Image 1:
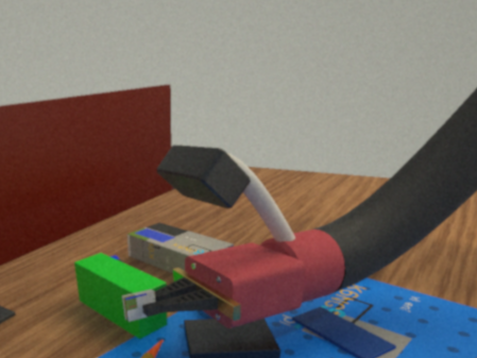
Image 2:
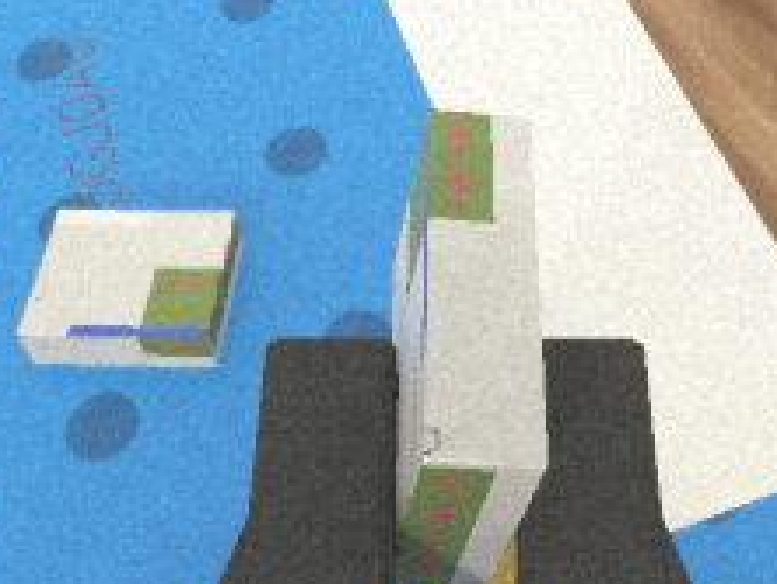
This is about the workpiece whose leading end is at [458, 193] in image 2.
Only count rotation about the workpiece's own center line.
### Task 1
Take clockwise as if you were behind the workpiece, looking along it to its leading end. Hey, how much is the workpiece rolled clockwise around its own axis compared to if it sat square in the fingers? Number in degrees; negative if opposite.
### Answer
+9
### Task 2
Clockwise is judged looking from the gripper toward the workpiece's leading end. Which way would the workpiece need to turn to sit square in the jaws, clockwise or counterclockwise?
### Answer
counterclockwise
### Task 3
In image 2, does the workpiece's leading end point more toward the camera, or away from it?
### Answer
away
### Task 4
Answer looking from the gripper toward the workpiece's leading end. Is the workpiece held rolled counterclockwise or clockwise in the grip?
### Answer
clockwise
